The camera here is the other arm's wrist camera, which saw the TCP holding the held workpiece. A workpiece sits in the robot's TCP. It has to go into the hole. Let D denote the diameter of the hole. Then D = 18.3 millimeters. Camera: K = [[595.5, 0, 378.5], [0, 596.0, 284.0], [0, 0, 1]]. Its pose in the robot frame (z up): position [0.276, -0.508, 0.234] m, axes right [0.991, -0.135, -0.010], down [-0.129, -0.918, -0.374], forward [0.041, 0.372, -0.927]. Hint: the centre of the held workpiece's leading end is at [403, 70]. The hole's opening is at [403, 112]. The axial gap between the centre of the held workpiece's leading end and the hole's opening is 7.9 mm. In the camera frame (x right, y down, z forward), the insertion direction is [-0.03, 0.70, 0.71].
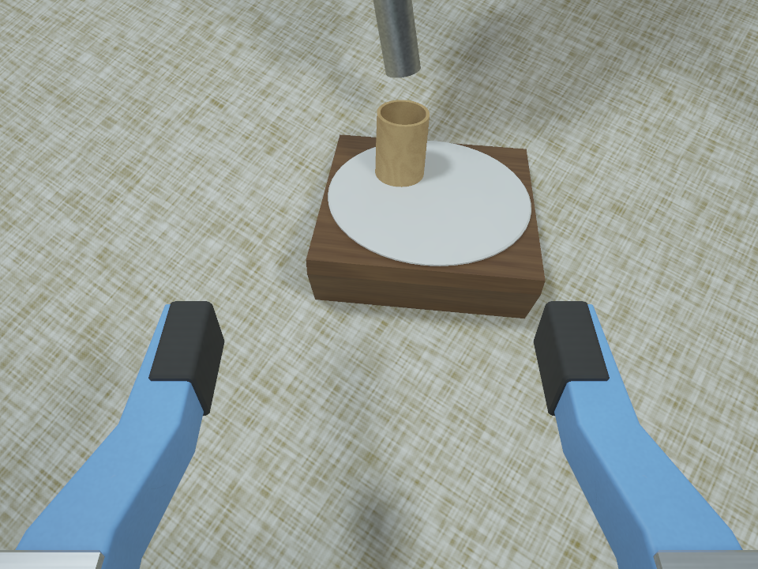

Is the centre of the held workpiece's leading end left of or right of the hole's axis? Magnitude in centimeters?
Left, 0.11 cm
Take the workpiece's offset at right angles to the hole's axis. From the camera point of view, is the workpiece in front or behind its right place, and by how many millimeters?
Behind, 20.4 mm
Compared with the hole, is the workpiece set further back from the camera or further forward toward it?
Further back
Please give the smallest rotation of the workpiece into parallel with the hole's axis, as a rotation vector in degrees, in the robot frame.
[6, 10, -5]
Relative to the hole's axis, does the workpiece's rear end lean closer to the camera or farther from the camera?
Farther
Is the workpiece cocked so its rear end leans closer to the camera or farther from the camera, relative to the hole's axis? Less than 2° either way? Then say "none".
Farther
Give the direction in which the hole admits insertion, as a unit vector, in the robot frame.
[-0.09, -0.38, -0.92]
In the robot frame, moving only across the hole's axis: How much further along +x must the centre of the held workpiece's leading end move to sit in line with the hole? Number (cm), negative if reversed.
-0.26
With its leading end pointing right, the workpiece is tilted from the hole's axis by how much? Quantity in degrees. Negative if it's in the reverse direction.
12
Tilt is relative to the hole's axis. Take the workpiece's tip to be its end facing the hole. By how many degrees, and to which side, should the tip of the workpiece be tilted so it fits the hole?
12° to the left
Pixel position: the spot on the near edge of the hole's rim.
[402, 124]
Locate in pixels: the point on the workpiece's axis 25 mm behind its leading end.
[393, 7]
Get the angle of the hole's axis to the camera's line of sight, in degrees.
61°
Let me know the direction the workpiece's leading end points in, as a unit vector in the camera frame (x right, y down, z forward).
[0.18, 0.74, 0.64]
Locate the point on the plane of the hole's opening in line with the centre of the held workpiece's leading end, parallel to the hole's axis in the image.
[402, 88]
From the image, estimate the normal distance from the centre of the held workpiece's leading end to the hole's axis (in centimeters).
2.05 cm
